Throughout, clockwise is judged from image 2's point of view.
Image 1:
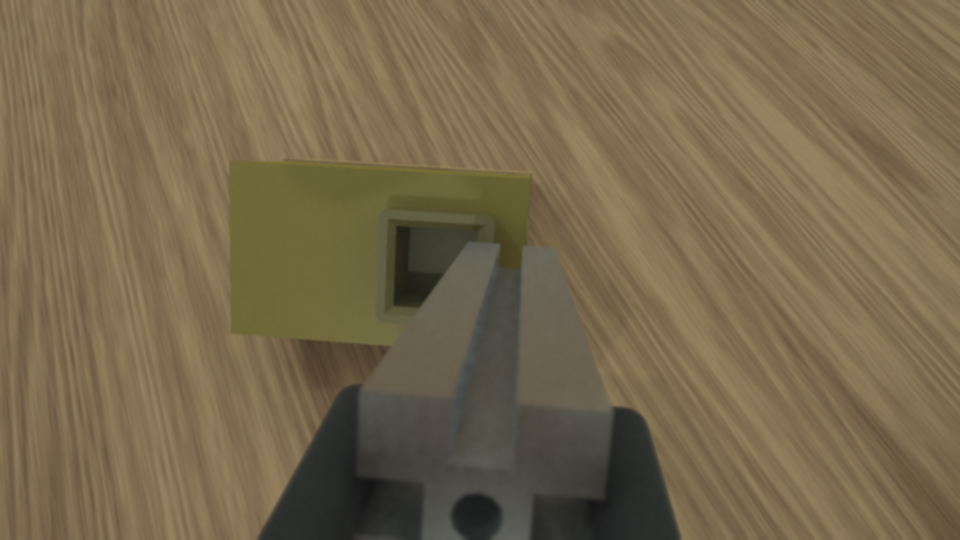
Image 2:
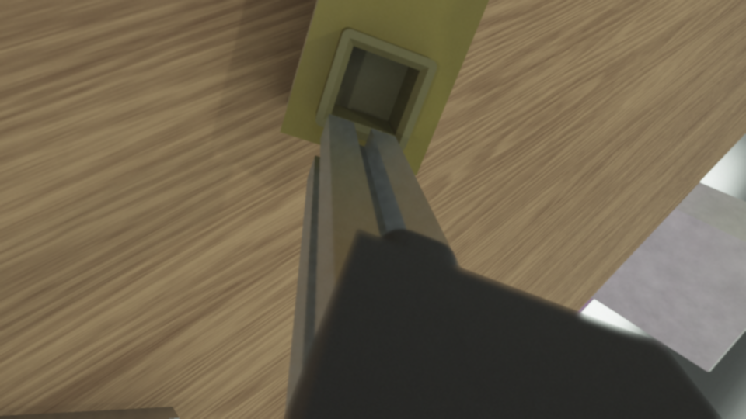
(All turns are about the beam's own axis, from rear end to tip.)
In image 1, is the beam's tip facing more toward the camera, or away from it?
Away
